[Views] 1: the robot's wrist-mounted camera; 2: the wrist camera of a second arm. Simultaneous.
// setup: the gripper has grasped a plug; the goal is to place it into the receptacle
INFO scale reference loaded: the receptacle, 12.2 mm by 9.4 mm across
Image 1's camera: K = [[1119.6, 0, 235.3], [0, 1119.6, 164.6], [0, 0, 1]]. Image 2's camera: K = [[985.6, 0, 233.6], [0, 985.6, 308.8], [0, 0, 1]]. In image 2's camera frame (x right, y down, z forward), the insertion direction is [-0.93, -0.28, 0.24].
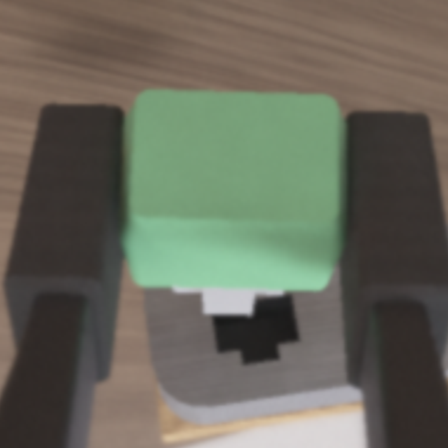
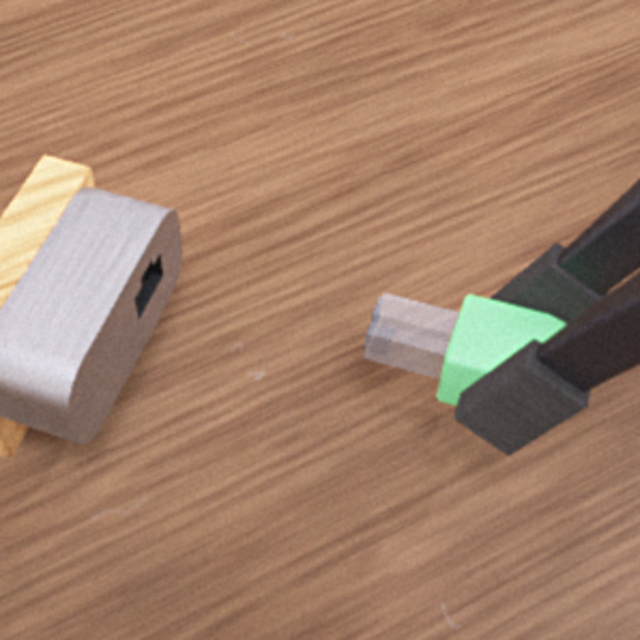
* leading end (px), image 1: (228, 263)
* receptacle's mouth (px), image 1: (255, 323)
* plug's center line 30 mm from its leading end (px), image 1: (234, 178)
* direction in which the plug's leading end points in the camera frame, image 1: [-0.02, 0.31, 0.95]
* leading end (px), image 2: (373, 324)
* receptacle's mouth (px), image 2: (149, 286)
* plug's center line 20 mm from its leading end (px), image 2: (478, 353)
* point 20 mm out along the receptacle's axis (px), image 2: (243, 314)
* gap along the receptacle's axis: 44.6 mm
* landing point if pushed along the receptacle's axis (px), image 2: (157, 262)
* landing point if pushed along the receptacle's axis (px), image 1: (225, 343)
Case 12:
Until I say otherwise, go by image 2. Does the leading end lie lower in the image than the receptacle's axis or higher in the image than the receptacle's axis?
higher
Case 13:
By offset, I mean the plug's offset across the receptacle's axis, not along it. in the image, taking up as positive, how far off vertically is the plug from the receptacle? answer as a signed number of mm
+5.1 mm
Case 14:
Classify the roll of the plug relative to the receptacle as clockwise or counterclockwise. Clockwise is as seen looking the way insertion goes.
clockwise
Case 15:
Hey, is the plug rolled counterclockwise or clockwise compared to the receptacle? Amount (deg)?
clockwise, 10 deg
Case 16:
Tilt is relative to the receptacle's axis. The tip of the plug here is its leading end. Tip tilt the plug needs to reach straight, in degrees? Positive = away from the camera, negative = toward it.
-2°
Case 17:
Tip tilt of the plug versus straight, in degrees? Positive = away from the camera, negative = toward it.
+2°
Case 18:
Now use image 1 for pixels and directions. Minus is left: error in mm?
-4.2 mm
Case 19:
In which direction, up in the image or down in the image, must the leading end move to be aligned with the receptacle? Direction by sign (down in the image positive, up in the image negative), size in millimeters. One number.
-2.9
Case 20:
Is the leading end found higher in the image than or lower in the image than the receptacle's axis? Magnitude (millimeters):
lower, 2.9 mm
